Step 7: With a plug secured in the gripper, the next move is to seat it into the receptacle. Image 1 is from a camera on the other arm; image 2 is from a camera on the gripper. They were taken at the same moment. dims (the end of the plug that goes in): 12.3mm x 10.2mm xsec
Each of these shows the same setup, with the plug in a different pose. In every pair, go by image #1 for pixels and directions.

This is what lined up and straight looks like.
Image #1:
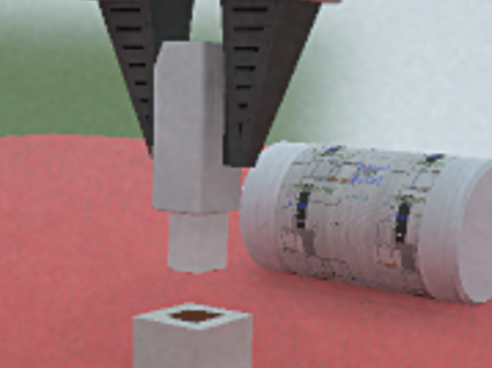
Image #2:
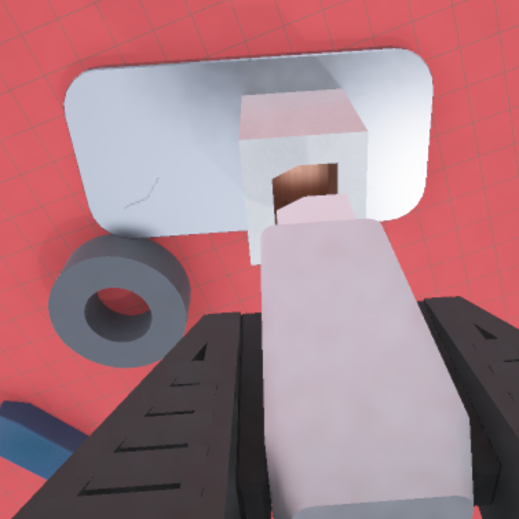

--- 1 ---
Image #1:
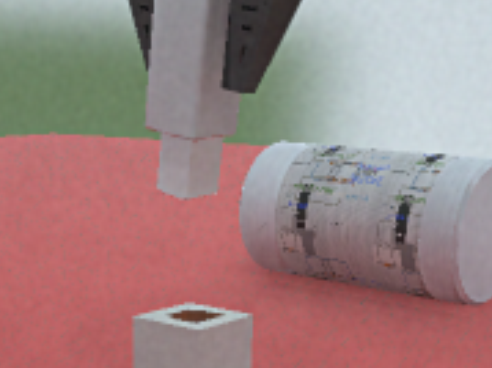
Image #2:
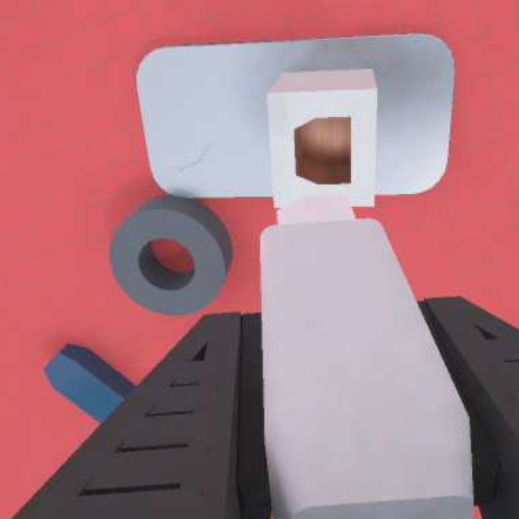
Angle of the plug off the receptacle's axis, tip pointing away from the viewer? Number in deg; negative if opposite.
9

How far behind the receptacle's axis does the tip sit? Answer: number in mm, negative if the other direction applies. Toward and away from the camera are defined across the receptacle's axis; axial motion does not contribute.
-3

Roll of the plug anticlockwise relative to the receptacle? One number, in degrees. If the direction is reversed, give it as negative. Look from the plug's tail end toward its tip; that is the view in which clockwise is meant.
0

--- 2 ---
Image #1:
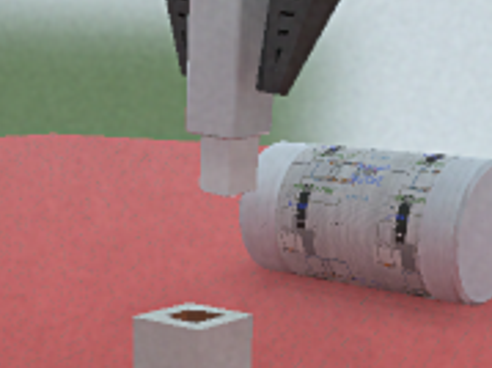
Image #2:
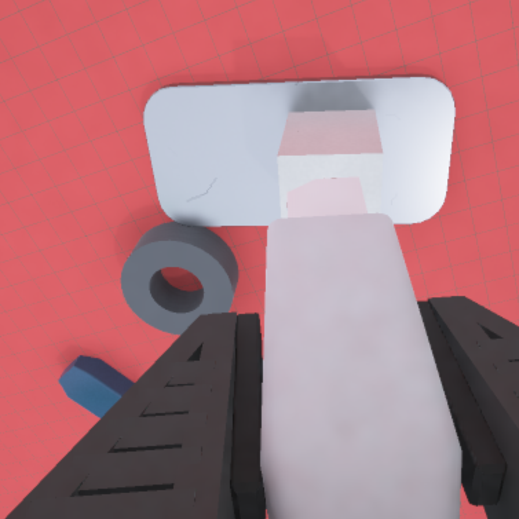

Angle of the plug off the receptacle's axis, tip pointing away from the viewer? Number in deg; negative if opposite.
7

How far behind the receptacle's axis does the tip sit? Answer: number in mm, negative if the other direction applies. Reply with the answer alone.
11

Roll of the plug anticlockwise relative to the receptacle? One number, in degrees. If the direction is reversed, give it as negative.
0

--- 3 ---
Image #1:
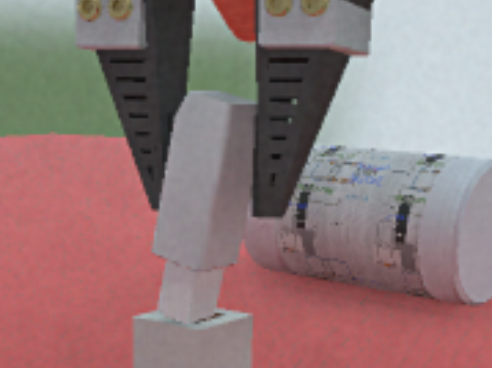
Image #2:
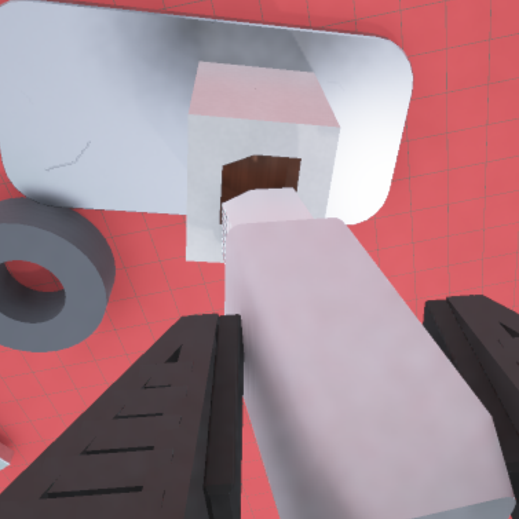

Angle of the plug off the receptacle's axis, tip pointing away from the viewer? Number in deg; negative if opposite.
7

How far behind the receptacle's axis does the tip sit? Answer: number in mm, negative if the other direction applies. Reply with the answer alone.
-3

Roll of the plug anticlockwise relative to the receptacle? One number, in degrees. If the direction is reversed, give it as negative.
2
